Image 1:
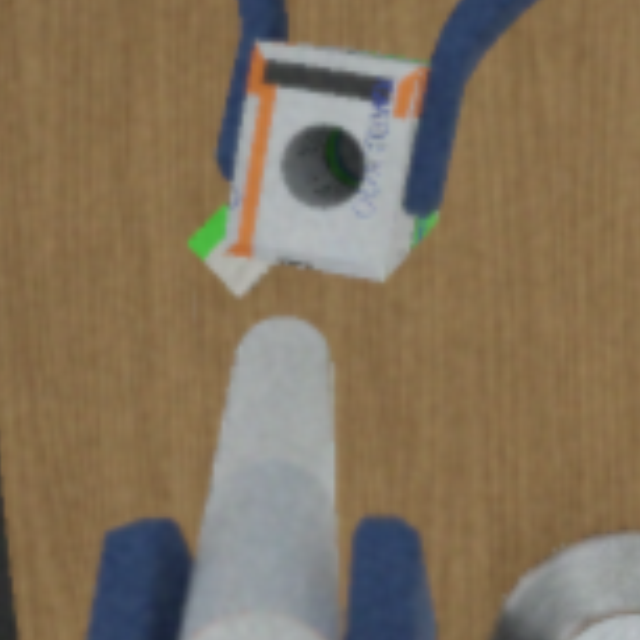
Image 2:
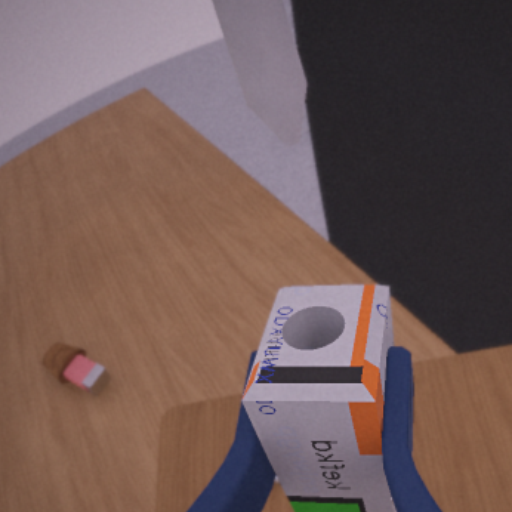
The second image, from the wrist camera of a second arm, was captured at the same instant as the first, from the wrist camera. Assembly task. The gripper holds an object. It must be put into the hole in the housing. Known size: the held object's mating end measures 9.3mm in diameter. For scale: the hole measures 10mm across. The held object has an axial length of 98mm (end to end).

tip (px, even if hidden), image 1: (285, 341)
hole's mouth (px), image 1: (323, 166)
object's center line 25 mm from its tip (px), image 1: (278, 418)
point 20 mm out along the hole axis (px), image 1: (290, 179)
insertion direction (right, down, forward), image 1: [0.01, -0.34, 0.94]
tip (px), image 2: (293, 143)
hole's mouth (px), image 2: (313, 327)
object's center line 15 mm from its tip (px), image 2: (263, 52)
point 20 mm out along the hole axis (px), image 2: (288, 213)
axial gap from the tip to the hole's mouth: 23.7 mm
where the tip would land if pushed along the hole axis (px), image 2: (314, 267)
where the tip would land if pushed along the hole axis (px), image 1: (324, 304)
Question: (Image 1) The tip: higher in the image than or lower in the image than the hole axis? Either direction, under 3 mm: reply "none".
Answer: lower
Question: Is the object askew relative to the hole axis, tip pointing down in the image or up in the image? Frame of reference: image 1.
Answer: up
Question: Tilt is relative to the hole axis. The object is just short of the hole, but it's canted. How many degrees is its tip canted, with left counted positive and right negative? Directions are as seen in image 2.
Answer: -8.8°
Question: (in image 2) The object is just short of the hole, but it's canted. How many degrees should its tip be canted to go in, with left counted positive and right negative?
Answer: +8.8°
